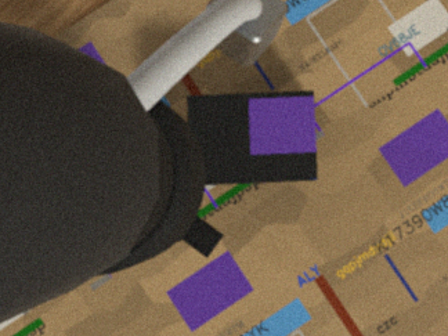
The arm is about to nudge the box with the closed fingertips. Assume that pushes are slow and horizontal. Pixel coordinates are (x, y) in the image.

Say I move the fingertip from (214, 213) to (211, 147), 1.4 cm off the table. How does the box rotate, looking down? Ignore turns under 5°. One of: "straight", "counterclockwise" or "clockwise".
clockwise
